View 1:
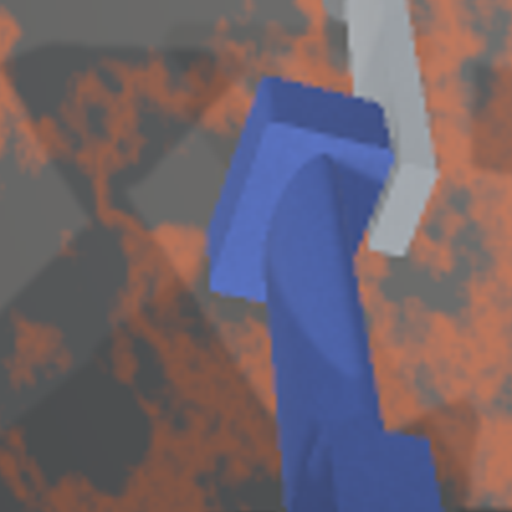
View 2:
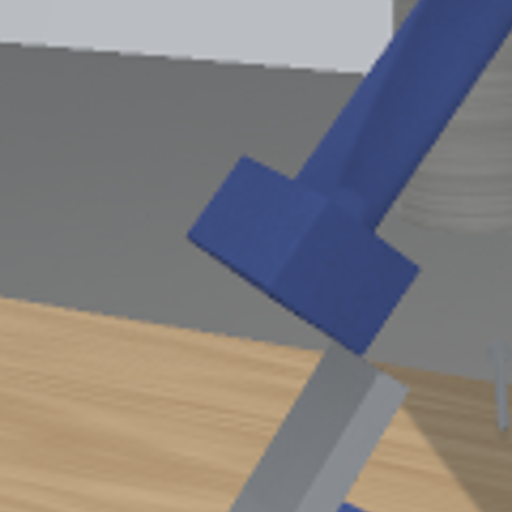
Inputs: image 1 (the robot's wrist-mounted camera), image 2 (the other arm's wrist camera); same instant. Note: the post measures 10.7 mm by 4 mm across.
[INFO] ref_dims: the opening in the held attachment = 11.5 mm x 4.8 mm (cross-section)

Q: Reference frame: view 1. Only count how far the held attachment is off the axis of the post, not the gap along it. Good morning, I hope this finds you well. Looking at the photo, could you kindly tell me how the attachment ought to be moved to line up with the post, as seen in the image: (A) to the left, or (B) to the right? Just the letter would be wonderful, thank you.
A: B
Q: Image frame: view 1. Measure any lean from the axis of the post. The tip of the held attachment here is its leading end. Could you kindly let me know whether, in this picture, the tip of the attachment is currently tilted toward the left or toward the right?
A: The tip is tilted toward the left.
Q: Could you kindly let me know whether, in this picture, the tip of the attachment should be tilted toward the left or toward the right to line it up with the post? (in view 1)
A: The tip should be tilted toward the right.
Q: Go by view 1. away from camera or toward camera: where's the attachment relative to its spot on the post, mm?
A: toward camera, 6 mm
